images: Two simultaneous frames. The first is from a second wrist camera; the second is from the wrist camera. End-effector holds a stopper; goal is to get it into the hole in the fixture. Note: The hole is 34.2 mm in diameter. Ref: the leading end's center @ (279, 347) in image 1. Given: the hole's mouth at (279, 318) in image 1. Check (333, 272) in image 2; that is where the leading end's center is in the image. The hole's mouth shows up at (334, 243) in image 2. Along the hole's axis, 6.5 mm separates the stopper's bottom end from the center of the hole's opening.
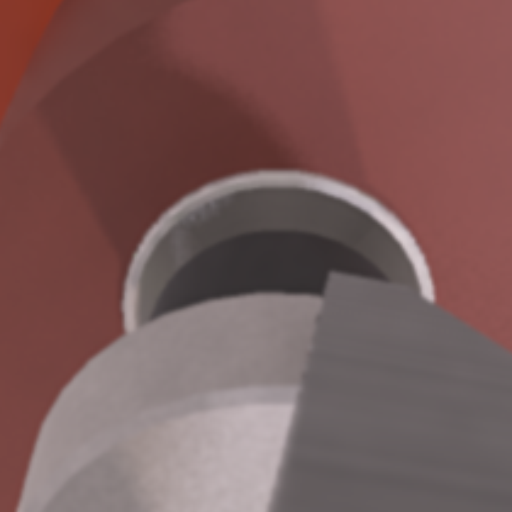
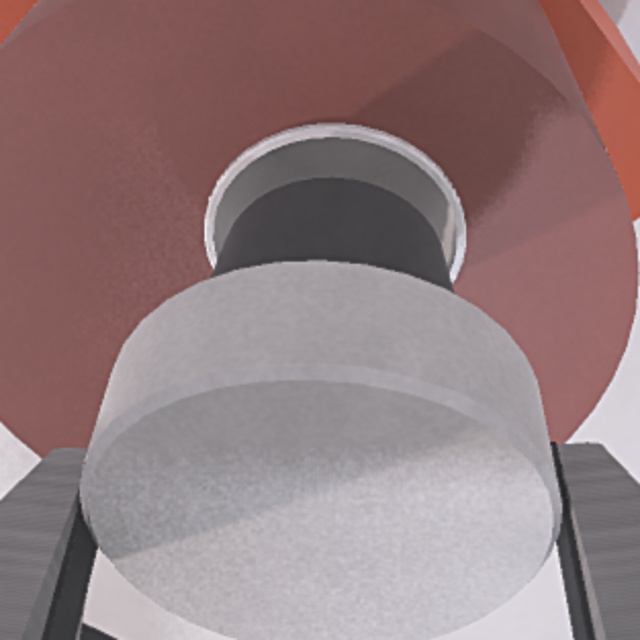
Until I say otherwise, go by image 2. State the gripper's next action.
It's lined up and straight, so slide it straight in.
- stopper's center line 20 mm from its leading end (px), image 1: (279, 452)
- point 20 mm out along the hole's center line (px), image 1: (278, 415)
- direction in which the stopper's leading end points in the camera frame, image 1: [-0.01, -0.56, 0.83]
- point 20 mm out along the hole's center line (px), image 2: (329, 338)
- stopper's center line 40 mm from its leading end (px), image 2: (320, 508)
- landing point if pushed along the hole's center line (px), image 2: (334, 244)
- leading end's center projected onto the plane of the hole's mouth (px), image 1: (279, 318)
